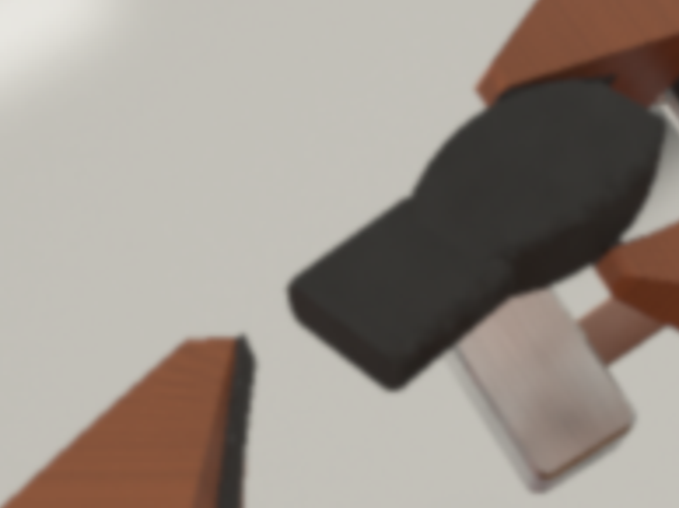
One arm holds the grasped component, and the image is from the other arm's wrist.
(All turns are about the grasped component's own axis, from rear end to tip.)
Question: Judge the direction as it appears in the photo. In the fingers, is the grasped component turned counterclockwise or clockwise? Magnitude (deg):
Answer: Counterclockwise, 19 degrees

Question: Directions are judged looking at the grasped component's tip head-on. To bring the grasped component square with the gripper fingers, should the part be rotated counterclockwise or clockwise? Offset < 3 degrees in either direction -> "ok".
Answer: Clockwise

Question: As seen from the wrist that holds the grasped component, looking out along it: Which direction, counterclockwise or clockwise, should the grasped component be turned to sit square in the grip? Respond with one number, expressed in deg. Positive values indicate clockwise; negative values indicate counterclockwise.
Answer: -19

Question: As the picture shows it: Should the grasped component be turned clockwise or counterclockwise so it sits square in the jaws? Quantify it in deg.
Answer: Clockwise, 19 degrees
